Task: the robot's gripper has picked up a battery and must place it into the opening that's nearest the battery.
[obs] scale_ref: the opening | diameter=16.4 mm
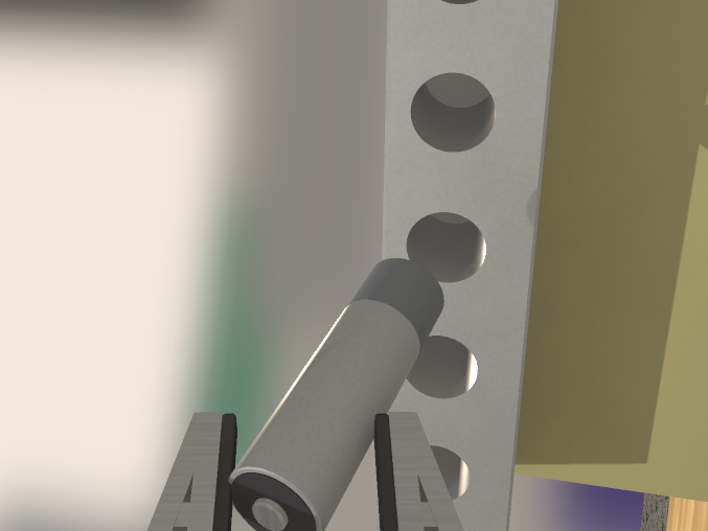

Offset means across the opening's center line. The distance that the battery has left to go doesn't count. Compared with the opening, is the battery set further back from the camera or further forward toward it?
Further forward

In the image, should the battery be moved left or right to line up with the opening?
Right

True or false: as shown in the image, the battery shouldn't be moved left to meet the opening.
True

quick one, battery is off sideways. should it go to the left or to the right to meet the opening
to the right

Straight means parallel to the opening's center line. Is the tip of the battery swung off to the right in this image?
Yes.

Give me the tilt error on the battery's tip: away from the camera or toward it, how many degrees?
Toward the camera, 10°

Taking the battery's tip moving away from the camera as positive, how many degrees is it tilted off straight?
-10°
